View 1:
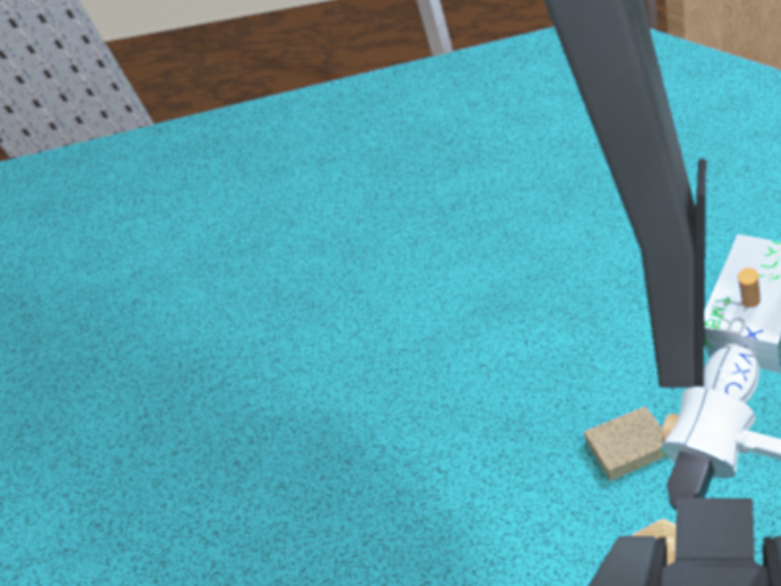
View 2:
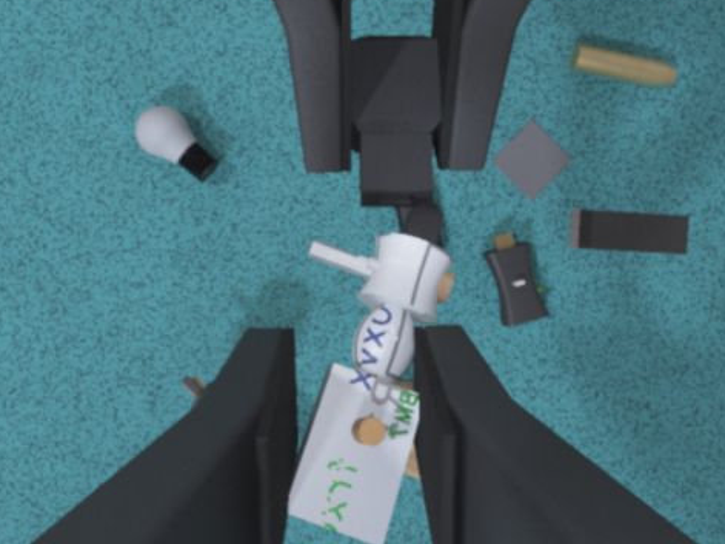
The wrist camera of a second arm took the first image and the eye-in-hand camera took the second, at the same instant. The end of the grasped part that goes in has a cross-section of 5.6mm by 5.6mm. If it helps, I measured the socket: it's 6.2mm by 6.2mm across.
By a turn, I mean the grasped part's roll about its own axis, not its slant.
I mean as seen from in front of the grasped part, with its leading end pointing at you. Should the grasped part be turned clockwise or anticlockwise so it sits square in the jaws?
clockwise
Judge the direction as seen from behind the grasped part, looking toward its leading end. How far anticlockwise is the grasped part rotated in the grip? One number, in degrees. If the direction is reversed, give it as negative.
-9
